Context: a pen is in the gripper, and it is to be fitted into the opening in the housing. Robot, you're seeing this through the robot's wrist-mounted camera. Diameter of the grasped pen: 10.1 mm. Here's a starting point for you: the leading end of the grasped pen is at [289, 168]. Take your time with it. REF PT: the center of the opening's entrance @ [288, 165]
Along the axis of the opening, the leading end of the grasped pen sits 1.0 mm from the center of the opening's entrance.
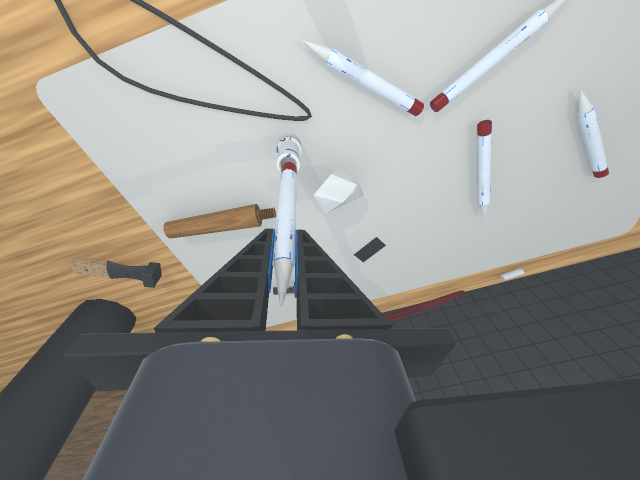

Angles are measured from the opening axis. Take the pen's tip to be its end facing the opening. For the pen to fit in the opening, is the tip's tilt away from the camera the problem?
No

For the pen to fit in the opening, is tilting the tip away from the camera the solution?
Yes

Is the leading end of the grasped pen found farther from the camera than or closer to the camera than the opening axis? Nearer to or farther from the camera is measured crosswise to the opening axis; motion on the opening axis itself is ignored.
farther

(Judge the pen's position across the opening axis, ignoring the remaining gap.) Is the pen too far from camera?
Yes

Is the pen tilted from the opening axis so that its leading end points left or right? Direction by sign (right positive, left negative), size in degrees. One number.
0

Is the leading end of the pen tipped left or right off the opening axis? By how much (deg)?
0°
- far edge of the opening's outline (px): [287, 173]
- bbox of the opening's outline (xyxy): [280, 157, 296, 173]
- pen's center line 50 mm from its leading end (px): [286, 218]
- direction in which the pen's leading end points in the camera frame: [-0.05, -0.73, 0.68]
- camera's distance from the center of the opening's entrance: 17.0 cm
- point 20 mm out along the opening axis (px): [287, 176]
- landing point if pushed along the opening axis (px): [289, 167]
